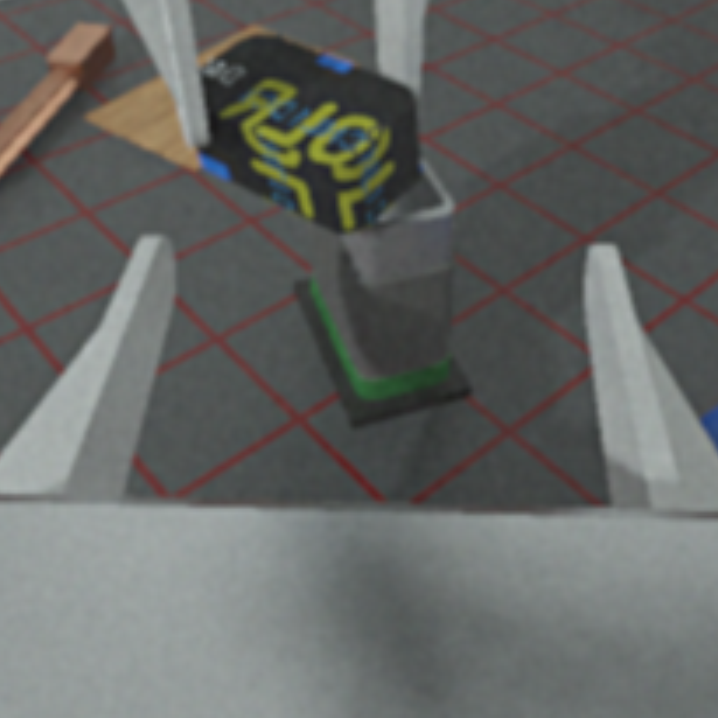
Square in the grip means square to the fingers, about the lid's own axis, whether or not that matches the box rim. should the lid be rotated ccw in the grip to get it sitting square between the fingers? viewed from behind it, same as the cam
no
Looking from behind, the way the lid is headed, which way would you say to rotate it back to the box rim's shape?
Clockwise.
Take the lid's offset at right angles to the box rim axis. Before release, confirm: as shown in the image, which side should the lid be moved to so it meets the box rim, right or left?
Right
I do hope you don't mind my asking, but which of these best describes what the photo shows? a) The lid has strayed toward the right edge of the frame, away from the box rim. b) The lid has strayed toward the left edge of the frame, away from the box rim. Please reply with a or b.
b
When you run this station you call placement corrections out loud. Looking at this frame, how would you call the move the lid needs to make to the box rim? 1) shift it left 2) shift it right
2
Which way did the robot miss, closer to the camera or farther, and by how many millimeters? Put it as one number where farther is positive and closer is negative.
-2.0 mm
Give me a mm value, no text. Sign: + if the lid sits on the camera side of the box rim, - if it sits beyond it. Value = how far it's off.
2.0
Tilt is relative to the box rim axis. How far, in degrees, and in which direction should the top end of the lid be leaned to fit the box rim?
7° to the right
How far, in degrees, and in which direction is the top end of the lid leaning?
7° to the left
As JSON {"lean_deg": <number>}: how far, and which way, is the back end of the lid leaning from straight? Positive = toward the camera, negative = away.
{"lean_deg": 6}
